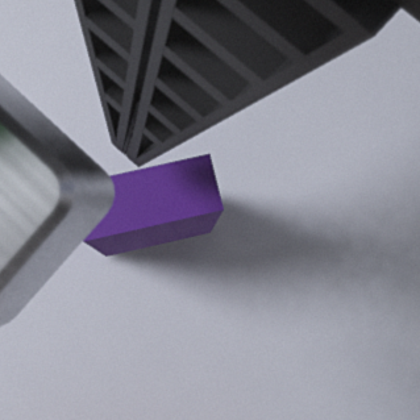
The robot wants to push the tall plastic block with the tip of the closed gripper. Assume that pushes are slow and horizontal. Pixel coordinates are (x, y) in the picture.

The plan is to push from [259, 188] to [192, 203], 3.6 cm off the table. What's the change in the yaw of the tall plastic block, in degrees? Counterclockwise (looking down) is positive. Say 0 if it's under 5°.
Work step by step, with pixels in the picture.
In the picture, it goes mostly left.
The center of mass is at [150, 212].
The push's line passes through the center of mass.
Pushing left, through the center of mass, slides it with almost no turn.
Answer: 0
